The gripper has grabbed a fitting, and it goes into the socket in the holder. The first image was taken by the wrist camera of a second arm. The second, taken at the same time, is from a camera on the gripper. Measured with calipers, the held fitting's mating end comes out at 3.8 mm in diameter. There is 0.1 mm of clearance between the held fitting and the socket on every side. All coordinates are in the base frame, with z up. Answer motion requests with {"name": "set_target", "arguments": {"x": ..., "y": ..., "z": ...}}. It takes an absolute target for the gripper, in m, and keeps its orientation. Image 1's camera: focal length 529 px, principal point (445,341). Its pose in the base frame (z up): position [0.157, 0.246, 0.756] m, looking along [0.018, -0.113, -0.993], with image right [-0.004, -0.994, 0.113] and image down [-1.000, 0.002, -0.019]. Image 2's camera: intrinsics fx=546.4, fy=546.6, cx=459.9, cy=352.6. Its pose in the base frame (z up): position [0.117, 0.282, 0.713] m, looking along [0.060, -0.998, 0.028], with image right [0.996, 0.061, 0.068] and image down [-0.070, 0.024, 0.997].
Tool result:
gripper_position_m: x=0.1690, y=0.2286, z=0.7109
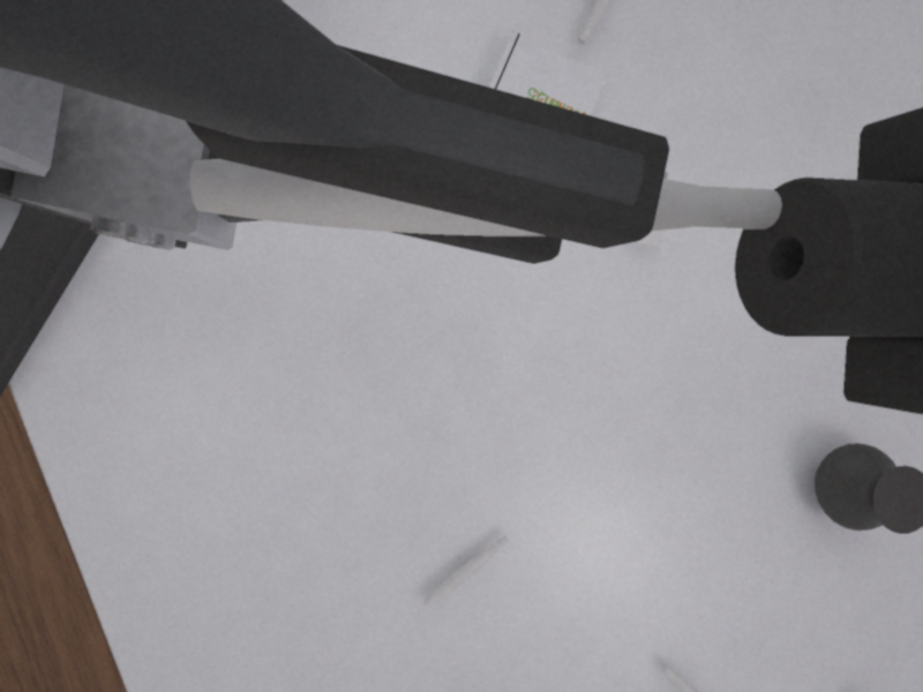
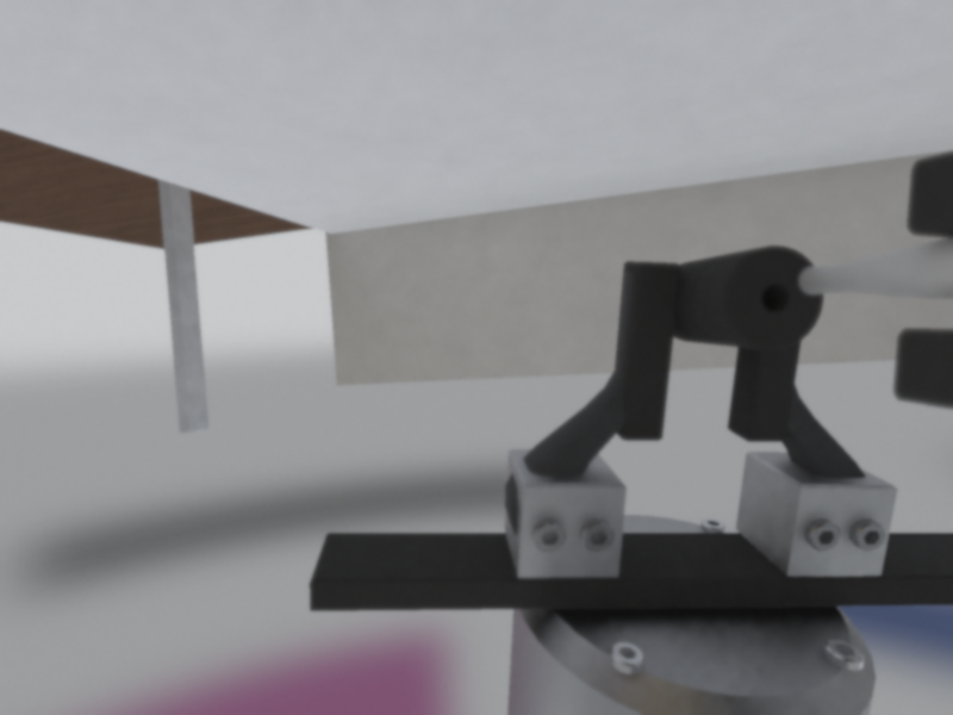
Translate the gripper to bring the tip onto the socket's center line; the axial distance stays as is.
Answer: {"name": "set_target", "arguments": {"x": 0.1639, "y": 0.2285, "z": 0.7130}}
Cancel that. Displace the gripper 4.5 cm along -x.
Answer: {"name": "set_target", "arguments": {"x": 0.1240, "y": 0.2286, "z": 0.7109}}
